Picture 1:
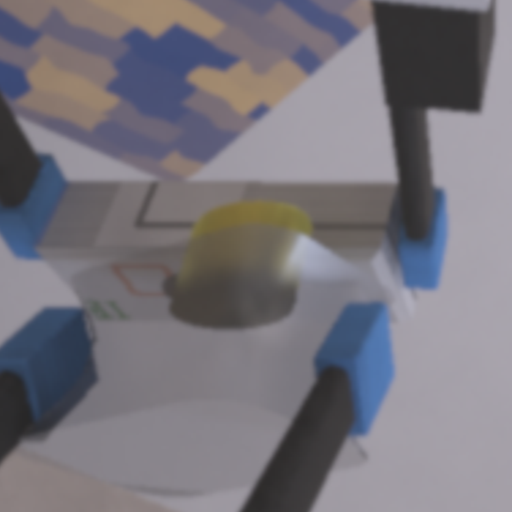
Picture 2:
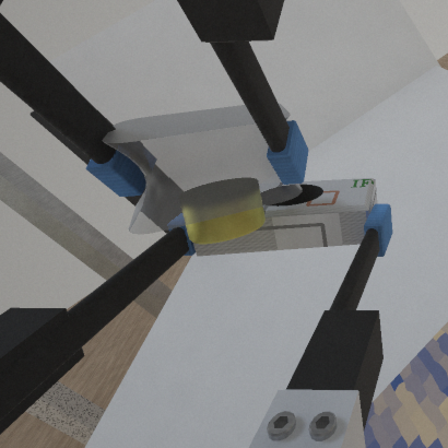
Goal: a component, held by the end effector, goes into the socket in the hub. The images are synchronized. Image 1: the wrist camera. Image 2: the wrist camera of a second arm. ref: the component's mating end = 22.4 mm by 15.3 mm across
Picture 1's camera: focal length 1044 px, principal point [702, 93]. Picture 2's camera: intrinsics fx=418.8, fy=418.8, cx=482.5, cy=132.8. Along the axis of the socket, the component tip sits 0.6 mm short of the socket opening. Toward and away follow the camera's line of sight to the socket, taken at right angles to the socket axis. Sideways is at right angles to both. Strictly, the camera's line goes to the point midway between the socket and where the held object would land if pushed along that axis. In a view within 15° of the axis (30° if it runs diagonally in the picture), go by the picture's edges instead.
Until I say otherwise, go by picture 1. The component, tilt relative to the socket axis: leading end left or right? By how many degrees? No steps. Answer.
Left, 3°
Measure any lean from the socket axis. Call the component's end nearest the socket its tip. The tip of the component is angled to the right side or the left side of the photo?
It is angled to the left side.
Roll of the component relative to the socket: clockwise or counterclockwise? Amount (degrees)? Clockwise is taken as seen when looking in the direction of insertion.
Counterclockwise, 25°
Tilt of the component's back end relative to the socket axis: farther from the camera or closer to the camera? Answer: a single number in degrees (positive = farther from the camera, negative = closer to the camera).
3
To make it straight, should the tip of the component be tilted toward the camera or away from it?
The tip should be tilted 3° away from the camera.
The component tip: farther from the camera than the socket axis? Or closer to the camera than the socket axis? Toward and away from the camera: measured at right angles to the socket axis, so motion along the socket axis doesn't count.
Closer
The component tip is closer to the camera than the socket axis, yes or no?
Yes
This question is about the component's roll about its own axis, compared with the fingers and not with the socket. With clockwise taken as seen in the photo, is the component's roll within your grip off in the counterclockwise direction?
Yes
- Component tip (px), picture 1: [253, 224]
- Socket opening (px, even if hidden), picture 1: [229, 293]
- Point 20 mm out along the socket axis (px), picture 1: [196, 393]
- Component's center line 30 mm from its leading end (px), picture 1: [208, 395]
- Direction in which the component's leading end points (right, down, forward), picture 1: [-0.02, -0.81, 0.59]
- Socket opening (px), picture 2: [290, 194]
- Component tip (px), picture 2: [229, 230]
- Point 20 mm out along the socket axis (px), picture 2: [282, 148]
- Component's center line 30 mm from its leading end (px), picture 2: [210, 146]
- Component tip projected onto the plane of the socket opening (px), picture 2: [229, 232]
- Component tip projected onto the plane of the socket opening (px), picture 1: [254, 221]
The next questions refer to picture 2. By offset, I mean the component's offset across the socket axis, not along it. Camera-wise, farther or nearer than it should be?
Nearer
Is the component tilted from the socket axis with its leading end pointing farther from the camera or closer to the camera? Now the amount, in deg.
Closer, 4°
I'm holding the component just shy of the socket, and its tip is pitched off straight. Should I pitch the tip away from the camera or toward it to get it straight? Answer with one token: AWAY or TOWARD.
AWAY
